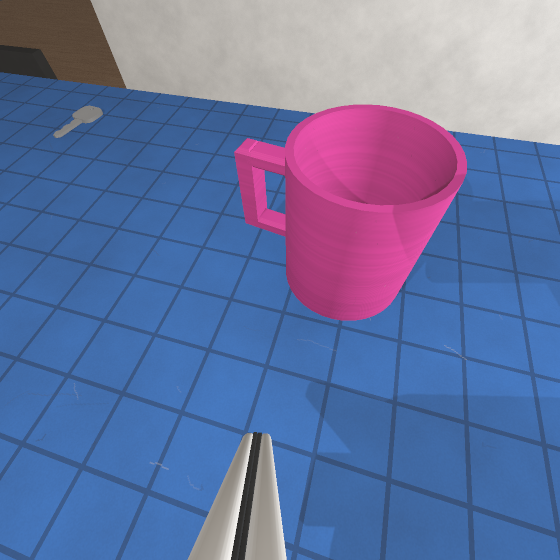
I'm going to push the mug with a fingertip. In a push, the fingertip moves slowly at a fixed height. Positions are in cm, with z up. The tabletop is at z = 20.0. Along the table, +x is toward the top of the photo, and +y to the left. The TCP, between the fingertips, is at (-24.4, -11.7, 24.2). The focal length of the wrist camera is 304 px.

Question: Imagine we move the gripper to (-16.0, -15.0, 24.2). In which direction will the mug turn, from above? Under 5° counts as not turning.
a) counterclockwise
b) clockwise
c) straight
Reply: c

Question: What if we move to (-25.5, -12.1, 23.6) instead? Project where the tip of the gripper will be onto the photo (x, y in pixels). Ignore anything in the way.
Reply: (269, 476)

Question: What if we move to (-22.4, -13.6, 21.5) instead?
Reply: (307, 393)
